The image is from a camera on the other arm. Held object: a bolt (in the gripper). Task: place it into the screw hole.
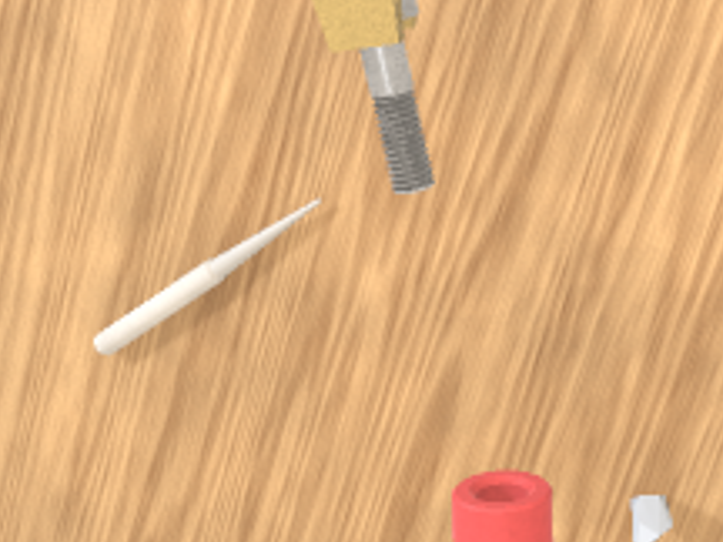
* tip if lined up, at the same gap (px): (493, 189)
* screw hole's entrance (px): (501, 488)
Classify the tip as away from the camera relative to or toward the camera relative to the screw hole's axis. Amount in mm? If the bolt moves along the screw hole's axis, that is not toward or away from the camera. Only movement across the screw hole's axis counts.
2.5 mm away
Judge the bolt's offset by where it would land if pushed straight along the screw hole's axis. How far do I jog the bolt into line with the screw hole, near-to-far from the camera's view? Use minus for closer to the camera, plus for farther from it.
-2.5 mm
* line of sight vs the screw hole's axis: 67 degrees
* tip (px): (414, 188)
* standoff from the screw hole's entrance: 35.5 mm
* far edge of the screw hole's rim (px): (500, 478)
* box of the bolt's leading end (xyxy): [393, 181, 435, 194]
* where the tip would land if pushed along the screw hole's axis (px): (425, 484)
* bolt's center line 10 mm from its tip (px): (394, 102)
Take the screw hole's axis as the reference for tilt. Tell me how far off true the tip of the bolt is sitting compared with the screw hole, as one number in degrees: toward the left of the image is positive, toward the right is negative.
-10°
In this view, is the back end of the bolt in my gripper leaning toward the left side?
Yes
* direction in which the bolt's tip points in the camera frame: [0.18, 0.95, 0.25]
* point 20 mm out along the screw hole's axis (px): (497, 323)
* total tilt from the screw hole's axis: 11 degrees
